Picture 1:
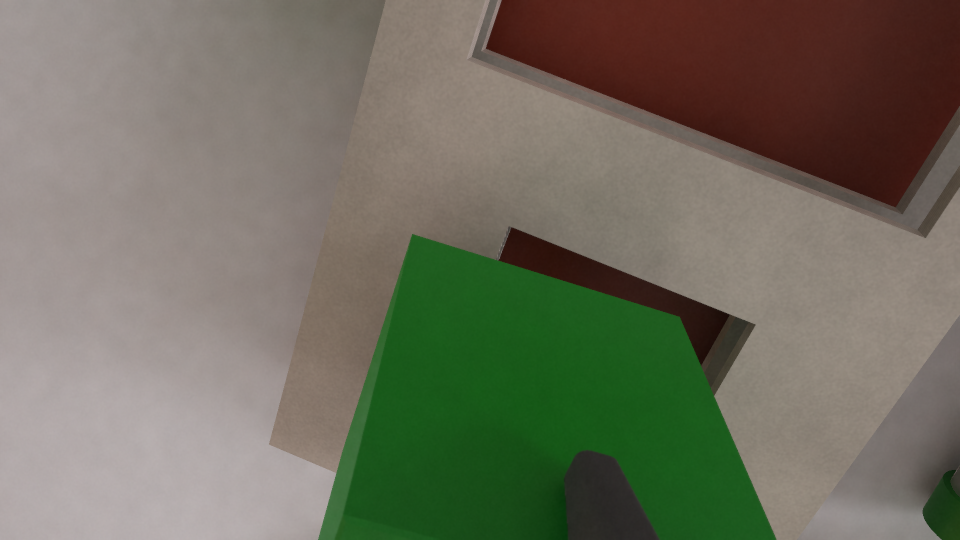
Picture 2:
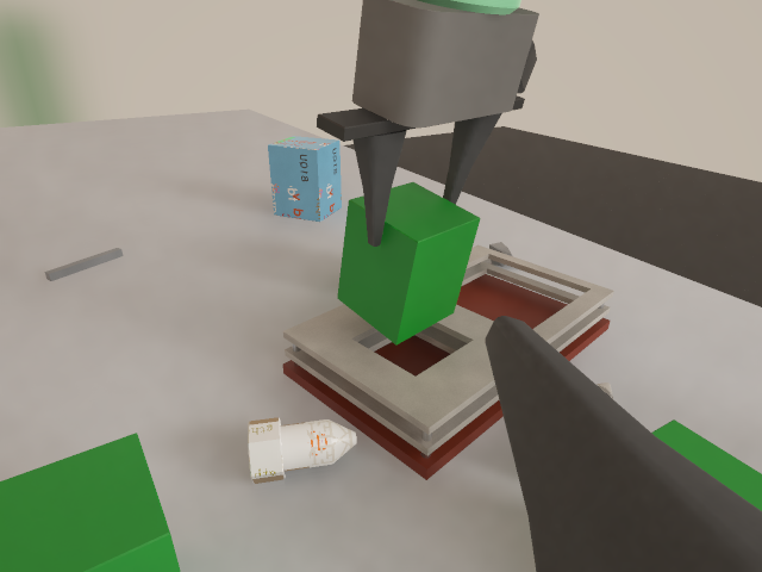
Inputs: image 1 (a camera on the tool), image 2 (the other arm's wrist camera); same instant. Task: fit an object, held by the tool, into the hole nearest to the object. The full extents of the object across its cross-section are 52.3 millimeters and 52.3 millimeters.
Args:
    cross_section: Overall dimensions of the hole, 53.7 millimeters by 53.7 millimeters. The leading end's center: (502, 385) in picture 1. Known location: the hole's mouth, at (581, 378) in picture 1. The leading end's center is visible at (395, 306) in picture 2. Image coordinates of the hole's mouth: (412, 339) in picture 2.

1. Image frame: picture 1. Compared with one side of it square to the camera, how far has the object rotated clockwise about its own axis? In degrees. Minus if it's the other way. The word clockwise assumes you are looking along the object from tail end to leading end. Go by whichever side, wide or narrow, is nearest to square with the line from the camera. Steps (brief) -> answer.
Across its leading end, its midline runs from (375, 349) to (623, 420)
Square to the camera, that would run from (371, 386) to (634, 384)
So it's rolled about 20° clockwise
=> 20
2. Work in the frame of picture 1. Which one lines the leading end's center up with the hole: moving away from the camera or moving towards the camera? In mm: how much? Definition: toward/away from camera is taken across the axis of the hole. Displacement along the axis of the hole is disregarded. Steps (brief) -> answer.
Picture 1: leading end at (502, 385), hole at (581, 378)
Picture 2: leading end at (395, 306), hole at (412, 339)
Let g be the gap along the axis, d the offset away from picture 1's camera, and s the offset to the right in picture 1
s ≈ -15.6 mm
In picture 1 it looks 4.2 mm out along the axis: 0.51 g + 0.85 d + 0.08 s = 4.2
In picture 2 it looks 20.0 mm out along the axis: 0.84 g - 0.46 d - 0.29 s = 20.0
Solving: g = 16.5 mm, d = -3.5 mm
=> 3.5 mm away
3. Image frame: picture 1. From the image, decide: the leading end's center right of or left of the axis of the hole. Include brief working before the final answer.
Leading end at (502, 385), hole at (581, 378)
Gap along the axis ≈ 16.5 mm
Pushed straight in, it lands at (515, 346)
Its miss has a component of 71.7 px left
Scale that way ≈ 4.6 px/mm
Offset = 71.7 / 4.6 = 15.6 mm
=> Left
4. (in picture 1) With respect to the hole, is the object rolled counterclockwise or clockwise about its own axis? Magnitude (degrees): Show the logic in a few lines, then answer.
Across its leading end, its midline runs from (375, 349) to (623, 420)
Matched to the hole, that would run from (375, 349) to (623, 420)
So it's rolled about 0°
=> 0°
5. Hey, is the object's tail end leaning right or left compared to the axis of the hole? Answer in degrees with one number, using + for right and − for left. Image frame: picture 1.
11
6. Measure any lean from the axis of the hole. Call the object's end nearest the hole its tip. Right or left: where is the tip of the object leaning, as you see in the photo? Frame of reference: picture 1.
left
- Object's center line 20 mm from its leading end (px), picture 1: (502, 452)
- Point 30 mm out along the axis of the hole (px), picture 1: (568, 462)
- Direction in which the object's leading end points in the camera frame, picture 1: [0.02, -0.45, 0.89]
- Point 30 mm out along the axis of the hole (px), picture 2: (414, 296)
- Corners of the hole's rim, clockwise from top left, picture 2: (351, 338), (410, 309), (473, 339), (415, 376)
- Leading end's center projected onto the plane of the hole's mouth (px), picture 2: (395, 328)
